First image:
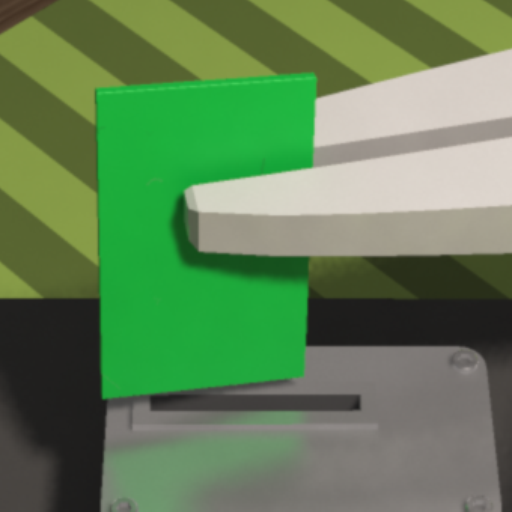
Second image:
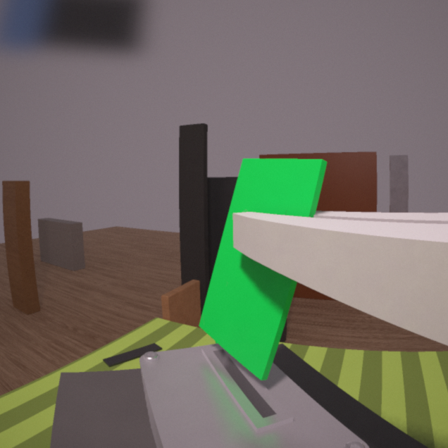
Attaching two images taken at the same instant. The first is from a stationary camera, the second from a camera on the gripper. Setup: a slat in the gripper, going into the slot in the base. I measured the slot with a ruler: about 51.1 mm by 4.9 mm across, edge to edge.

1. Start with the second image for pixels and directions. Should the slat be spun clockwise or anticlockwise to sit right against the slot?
clockwise
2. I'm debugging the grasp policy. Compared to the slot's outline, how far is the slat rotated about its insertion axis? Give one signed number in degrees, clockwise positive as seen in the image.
-11°
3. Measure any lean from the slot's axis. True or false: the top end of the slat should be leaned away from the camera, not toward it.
False
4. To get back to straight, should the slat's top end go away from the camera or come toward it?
Toward
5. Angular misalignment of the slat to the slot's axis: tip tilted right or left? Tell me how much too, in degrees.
Left, 15°
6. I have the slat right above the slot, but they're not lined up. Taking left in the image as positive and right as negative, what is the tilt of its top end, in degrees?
-15°
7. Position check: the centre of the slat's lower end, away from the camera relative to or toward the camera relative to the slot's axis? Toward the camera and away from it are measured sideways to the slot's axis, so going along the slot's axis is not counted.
Away
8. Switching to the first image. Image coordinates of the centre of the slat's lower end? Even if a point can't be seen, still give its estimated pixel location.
(203, 385)
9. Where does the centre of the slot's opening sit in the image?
(255, 402)
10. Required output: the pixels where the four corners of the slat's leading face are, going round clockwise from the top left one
(100, 392), (301, 371), (304, 377), (102, 399)
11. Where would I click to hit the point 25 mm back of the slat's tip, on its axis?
(204, 298)
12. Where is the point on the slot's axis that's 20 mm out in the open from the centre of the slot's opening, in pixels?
(256, 350)
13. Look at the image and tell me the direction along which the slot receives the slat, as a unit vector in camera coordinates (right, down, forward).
[-0.06, 0.70, 0.71]
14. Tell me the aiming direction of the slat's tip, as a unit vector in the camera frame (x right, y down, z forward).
[-0.05, 0.87, 0.49]
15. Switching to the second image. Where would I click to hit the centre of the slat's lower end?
(228, 350)
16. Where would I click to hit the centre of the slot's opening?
(239, 378)
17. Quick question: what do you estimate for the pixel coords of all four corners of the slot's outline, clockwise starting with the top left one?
(212, 351), (223, 349), (276, 413), (263, 418)
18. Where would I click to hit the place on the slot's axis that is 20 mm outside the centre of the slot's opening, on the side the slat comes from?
(239, 335)
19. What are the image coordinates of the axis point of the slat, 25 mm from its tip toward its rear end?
(243, 296)
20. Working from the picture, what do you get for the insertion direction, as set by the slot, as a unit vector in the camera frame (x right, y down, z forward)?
[0.00, 1.00, -0.01]
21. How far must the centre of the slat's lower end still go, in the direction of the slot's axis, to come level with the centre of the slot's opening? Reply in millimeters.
7 mm
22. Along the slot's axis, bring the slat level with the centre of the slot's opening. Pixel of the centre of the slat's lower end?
(228, 363)
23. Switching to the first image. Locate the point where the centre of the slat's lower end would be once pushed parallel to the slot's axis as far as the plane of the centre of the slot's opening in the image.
(203, 402)
